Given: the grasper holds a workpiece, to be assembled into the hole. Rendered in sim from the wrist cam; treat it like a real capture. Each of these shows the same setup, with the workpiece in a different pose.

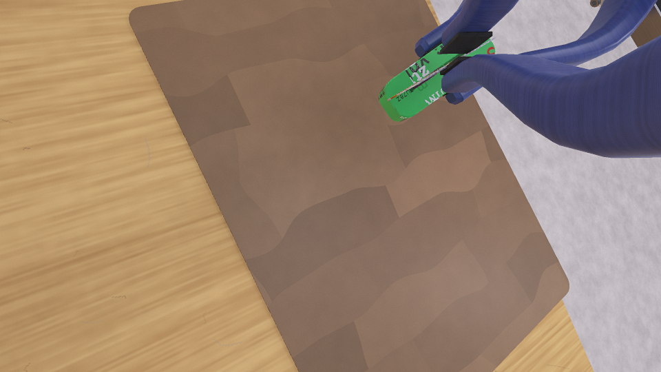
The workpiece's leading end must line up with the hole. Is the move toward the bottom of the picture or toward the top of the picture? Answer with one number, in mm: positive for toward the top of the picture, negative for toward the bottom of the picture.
6
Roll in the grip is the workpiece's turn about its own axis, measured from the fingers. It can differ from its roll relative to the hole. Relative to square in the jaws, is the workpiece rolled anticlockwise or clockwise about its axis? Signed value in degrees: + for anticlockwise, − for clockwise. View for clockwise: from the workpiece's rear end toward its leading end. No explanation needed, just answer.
30
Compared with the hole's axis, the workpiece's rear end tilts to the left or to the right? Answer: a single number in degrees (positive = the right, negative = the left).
9
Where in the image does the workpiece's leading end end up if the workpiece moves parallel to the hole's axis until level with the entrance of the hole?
(415, 84)
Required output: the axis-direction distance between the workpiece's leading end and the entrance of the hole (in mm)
3

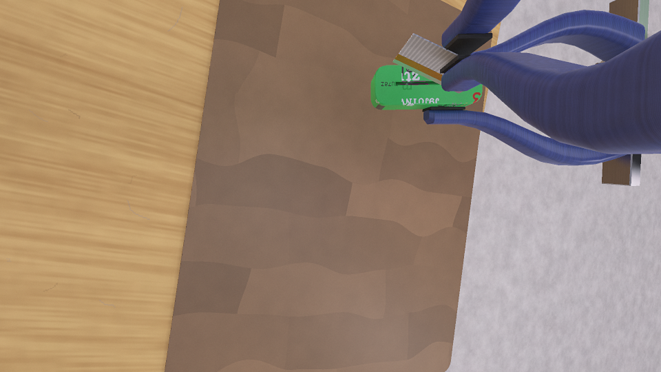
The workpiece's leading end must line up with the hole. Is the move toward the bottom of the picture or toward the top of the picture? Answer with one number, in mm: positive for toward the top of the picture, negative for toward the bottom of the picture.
1
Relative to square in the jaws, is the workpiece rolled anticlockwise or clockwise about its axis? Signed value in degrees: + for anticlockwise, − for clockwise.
-25
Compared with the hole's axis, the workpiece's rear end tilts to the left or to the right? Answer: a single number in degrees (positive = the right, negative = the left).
2
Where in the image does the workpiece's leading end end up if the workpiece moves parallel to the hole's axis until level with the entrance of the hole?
(416, 85)
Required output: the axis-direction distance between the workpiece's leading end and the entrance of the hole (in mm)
16
